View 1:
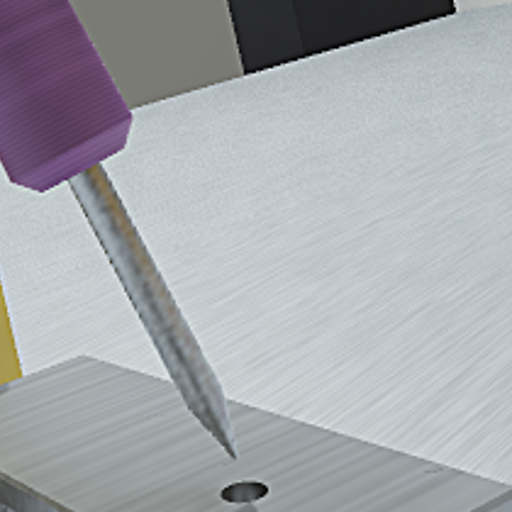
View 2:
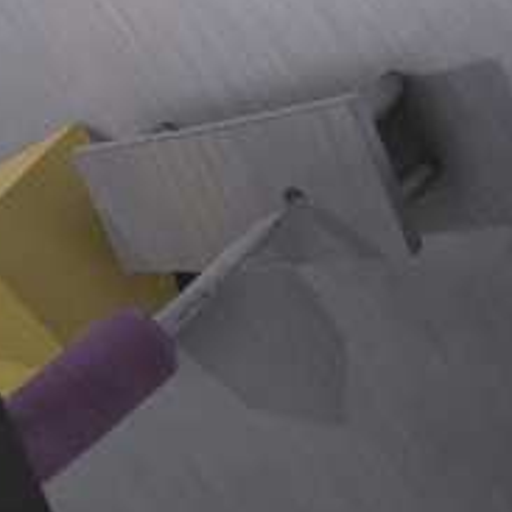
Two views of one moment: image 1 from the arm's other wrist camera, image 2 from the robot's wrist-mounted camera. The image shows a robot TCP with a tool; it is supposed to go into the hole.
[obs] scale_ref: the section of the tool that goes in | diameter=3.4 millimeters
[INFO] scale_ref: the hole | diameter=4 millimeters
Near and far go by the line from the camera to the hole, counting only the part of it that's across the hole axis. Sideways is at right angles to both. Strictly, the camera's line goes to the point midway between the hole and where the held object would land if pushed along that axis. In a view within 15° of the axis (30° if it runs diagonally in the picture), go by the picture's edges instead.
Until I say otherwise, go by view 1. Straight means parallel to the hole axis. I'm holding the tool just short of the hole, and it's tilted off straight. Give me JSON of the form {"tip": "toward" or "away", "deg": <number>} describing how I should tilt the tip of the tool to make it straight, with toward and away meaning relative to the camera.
{"tip": "away", "deg": 5}
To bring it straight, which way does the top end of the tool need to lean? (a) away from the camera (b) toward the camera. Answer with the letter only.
b
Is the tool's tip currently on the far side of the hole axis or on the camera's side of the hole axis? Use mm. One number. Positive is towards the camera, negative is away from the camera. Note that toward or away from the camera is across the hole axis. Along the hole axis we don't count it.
0.2
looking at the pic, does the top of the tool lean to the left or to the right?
left
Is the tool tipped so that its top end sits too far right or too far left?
left
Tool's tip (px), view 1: (236, 457)
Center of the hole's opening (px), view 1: (244, 492)
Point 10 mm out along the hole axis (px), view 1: (216, 366)
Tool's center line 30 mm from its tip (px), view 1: (60, 128)
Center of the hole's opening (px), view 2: (295, 199)
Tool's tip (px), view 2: (285, 209)
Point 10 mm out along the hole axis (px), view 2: (254, 234)
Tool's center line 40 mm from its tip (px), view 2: (75, 400)
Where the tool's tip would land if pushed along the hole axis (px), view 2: (296, 200)
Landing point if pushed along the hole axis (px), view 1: (244, 492)
